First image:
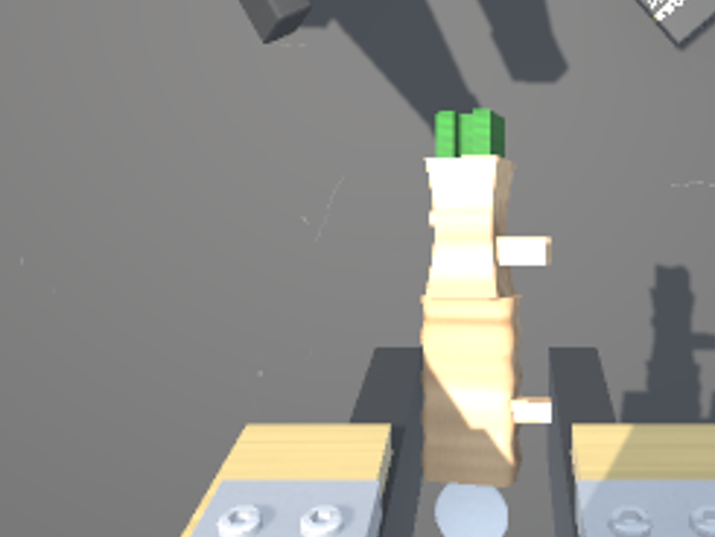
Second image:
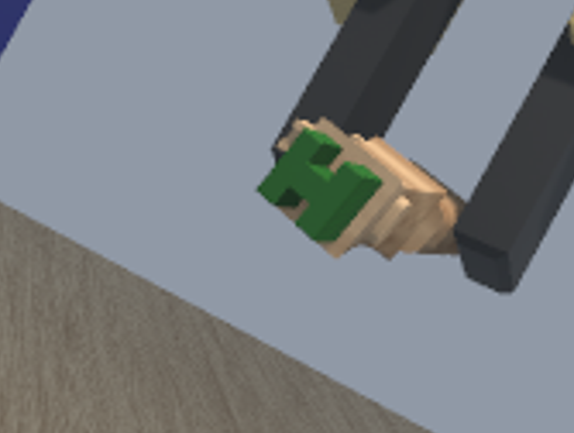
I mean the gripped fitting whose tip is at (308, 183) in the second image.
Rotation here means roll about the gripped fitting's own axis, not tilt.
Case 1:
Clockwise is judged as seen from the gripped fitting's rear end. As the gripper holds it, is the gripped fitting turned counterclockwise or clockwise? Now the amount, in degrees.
counterclockwise, 15.5 deg
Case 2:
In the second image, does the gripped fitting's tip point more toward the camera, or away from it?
toward
